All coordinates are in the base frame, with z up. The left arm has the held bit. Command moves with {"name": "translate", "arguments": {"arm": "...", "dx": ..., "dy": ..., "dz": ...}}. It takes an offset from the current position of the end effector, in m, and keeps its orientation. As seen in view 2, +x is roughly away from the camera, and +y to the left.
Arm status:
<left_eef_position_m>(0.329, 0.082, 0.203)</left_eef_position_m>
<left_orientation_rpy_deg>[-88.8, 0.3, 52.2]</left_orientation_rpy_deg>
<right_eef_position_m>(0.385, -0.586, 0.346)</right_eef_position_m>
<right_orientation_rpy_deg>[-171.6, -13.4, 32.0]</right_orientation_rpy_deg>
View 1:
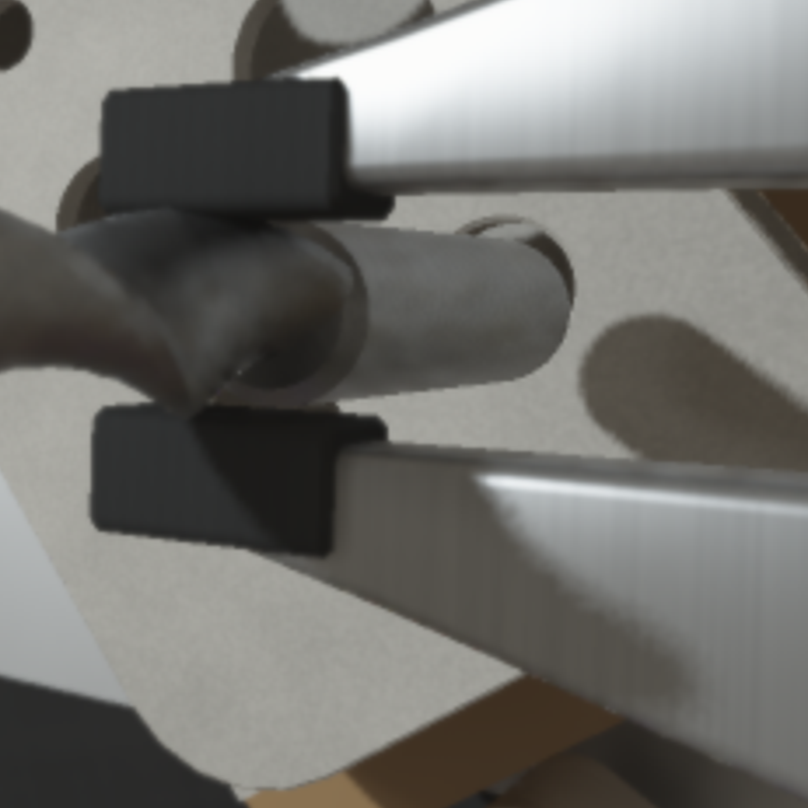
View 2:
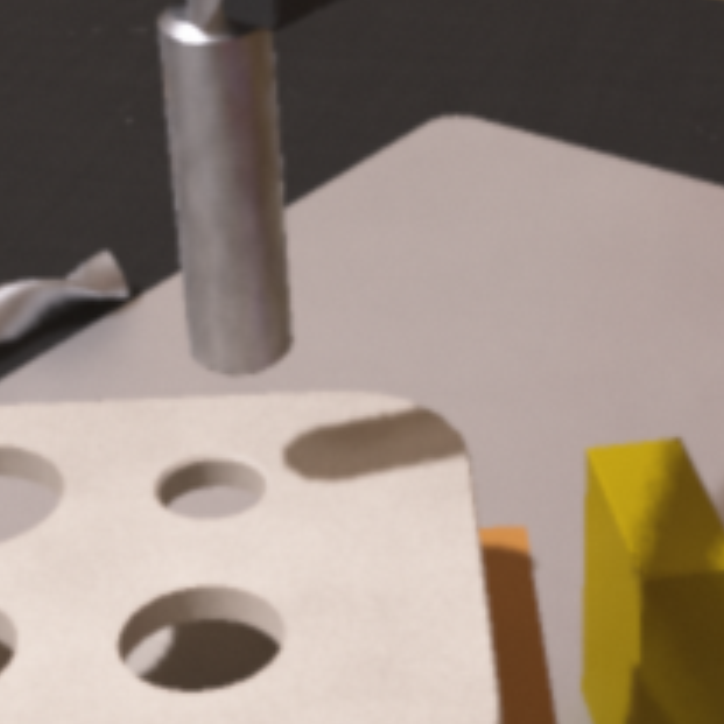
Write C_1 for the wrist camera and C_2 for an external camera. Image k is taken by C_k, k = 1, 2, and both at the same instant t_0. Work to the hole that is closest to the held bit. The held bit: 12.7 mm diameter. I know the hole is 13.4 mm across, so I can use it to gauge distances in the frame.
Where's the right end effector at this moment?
(0.385, -0.586, 0.346)

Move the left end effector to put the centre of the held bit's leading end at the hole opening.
{"name": "translate", "arguments": {"arm": "left", "dx": -0.002, "dy": 0.005, "dz": -0.018}}

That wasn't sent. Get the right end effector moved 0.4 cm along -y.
{"name": "translate", "arguments": {"arm": "right", "dx": 0.000, "dy": -0.004, "dz": 0.000}}
